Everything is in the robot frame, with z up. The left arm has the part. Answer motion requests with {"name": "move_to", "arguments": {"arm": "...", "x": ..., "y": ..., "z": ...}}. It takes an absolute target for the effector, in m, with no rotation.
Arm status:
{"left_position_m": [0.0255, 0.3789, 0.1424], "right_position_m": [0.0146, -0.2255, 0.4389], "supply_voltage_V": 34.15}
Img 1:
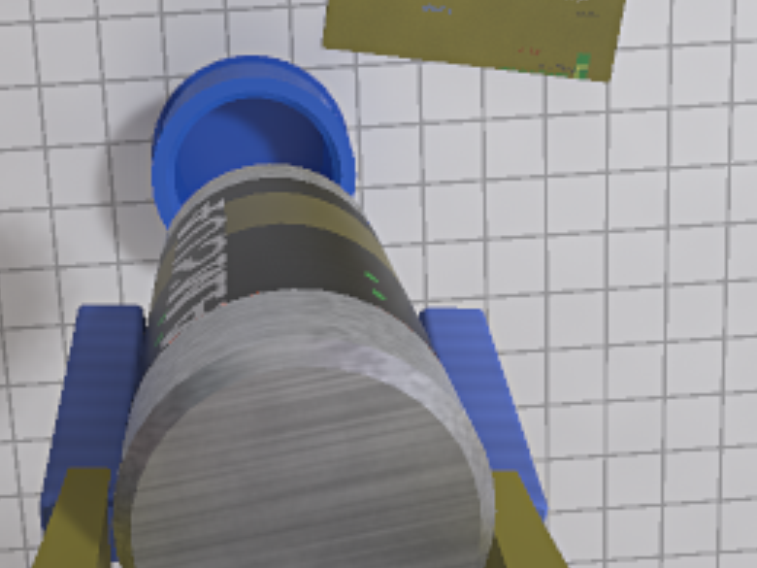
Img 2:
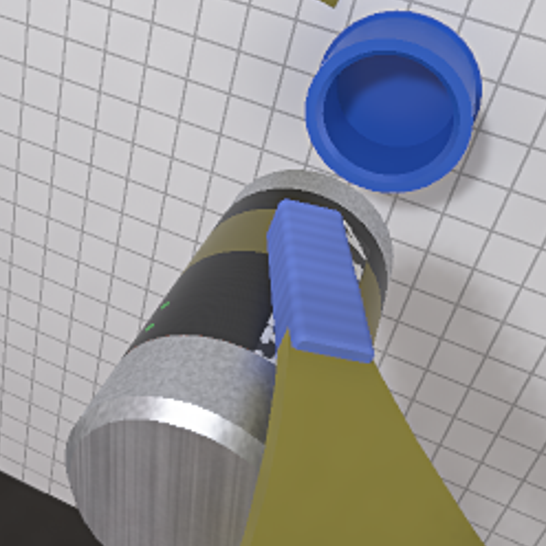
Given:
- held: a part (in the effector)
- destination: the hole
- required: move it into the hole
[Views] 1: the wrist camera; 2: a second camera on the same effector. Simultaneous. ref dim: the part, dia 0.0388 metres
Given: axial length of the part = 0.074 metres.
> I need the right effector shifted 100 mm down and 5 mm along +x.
{"name": "move_to", "arguments": {"arm": "right", "x": 0.0196, "y": -0.2255, "z": 0.3389}}
